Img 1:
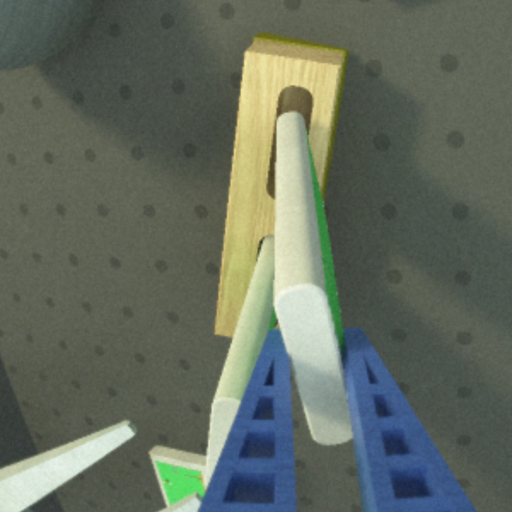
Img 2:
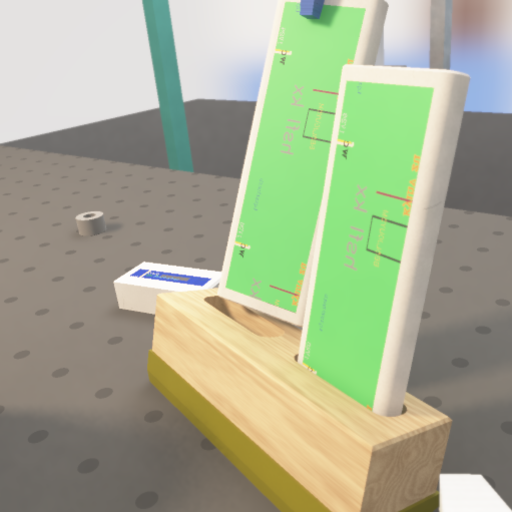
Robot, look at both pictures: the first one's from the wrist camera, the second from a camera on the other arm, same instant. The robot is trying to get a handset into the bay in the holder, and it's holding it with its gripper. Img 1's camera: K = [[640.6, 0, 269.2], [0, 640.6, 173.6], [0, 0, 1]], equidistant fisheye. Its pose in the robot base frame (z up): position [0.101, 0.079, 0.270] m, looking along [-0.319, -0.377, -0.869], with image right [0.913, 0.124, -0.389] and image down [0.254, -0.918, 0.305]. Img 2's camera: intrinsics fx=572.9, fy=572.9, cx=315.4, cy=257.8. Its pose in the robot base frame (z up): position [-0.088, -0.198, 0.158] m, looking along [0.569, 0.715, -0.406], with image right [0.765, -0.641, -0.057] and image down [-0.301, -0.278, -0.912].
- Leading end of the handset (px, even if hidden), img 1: (301, 166)
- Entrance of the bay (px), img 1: (289, 145)
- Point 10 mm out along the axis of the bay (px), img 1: (286, 153)
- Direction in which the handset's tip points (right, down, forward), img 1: [0.01, -0.36, 0.93]
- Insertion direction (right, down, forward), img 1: [0.13, -0.36, 0.92]
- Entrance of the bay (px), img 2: (242, 314)
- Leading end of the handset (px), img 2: (263, 309)
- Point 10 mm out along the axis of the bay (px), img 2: (244, 293)
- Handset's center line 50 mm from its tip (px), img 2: (289, 196)
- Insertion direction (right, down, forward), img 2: [-0.15, 0.96, 0.24]
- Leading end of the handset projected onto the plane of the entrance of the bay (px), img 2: (262, 318)
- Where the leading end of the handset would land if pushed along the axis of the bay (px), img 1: (301, 163)

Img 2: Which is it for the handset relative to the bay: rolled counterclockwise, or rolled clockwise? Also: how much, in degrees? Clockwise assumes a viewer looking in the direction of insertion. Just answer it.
Counterclockwise, 20.9°

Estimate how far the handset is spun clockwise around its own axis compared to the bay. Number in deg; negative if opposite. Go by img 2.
-20.9

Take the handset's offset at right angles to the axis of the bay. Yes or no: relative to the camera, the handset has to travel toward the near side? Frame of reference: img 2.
No

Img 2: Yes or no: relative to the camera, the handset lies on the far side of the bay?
No

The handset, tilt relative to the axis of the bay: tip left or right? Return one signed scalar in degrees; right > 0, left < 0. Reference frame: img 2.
-4.7

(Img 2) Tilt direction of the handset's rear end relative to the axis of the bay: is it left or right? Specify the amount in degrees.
Right, 4.7°

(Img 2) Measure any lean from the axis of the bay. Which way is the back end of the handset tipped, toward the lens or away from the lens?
Away from the lens

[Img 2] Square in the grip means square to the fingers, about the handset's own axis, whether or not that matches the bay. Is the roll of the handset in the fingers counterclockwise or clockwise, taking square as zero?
Counterclockwise

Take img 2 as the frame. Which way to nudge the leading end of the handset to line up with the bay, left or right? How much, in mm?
Left, 9.0 mm

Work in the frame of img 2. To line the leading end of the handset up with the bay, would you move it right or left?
Left
